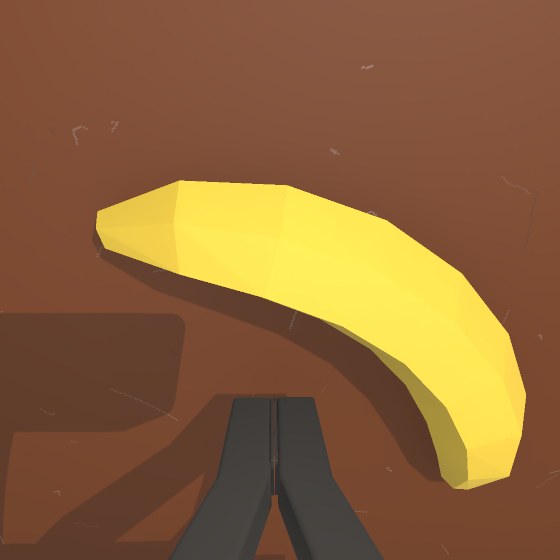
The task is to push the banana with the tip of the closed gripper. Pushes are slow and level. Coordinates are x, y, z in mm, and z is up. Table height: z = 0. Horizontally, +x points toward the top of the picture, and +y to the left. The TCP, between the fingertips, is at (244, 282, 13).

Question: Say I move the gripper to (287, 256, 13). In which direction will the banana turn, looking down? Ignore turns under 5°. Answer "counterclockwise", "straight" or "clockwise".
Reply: clockwise
